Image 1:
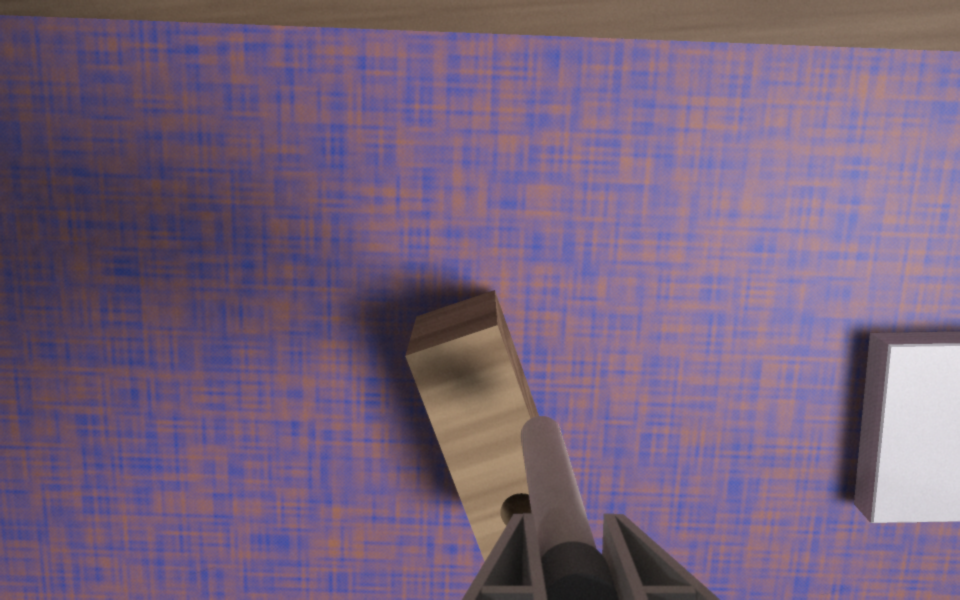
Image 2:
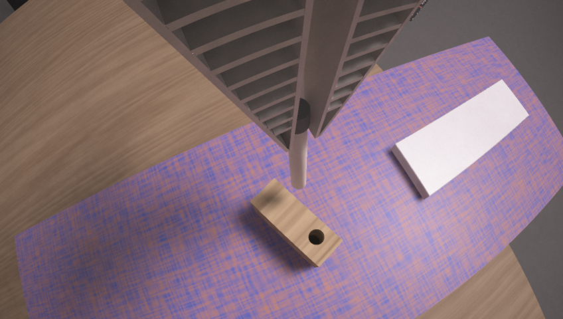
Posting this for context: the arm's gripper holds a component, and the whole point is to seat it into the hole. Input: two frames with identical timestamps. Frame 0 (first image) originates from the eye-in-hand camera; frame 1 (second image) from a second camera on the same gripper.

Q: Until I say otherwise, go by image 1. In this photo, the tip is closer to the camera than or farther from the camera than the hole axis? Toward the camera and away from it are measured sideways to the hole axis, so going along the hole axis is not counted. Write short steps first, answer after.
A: Tip at (540,434), hole at (521,512)
Gap along the axis ≈ 25.5 mm
Pushed straight in, it lands at (533,394)
Its miss has a component of 115.4 px closer to the camera
Scale that way ≈ 3.63 px/mm
Offset = 115.4 / 3.63 = 31.8 mm
Answer: closer

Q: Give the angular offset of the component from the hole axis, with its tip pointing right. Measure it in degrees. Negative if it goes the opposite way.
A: -1

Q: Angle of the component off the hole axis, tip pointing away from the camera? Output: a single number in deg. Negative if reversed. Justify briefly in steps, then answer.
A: Tip at (540,434)
50 mm back along its center line: (562,529)
If it were straight, that would be at (561,552)
The difference has a component of 22.0 px closer to the camera
At about 5.48 px/mm, that's 22.0 / 5.48 = 4.0 mm
Its back end leans asin(4.0 / 50) = 5° that way, so its tip points farther from the camera
Answer: 5
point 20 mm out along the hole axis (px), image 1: (525,552)
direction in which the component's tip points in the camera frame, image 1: [0.00, -0.16, 0.99]
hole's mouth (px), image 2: (316,237)
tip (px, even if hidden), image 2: (298,183)
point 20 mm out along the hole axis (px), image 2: (319,233)
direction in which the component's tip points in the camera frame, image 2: [0.07, 0.44, 0.89]
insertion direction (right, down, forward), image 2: [0.03, 0.38, 0.93]
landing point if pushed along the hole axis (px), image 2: (297,194)
